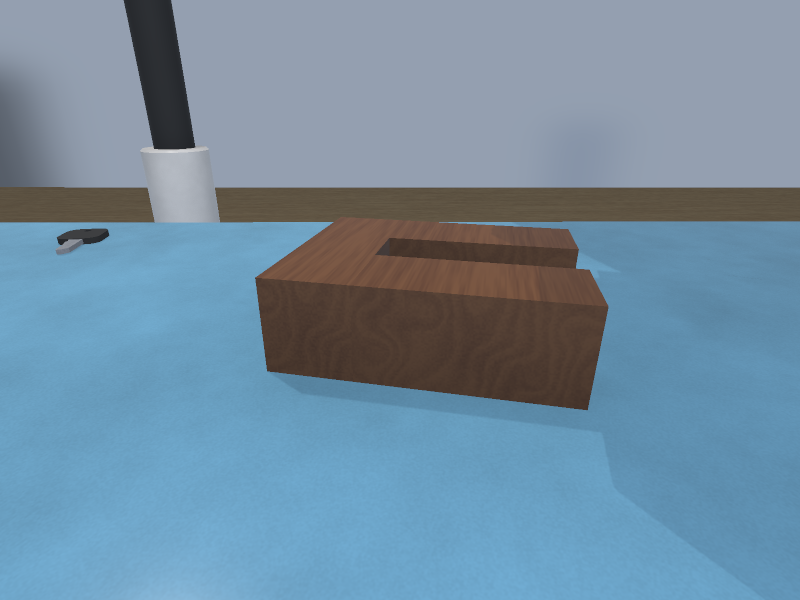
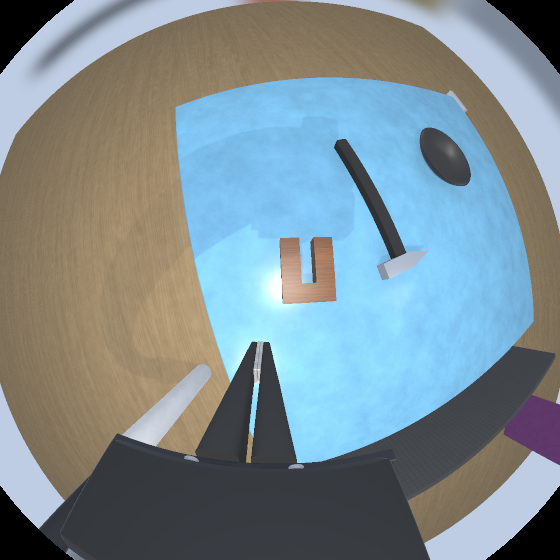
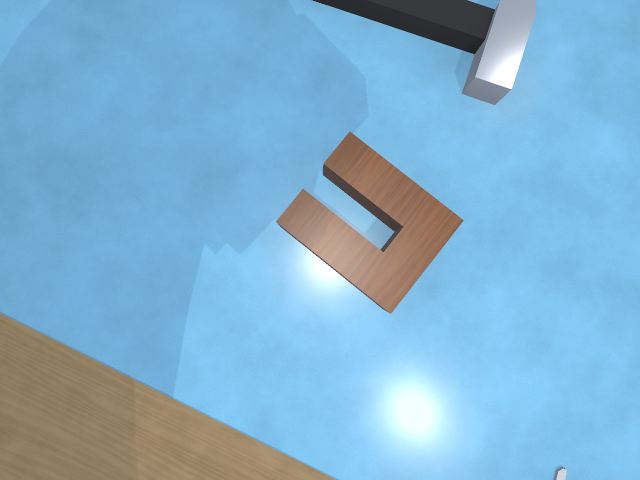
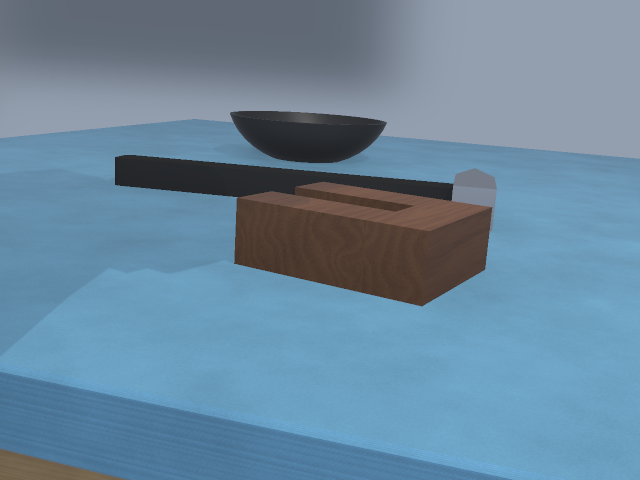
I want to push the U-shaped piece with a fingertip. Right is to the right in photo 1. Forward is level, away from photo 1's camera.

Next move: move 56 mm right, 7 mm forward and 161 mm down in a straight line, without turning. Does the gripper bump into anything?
No
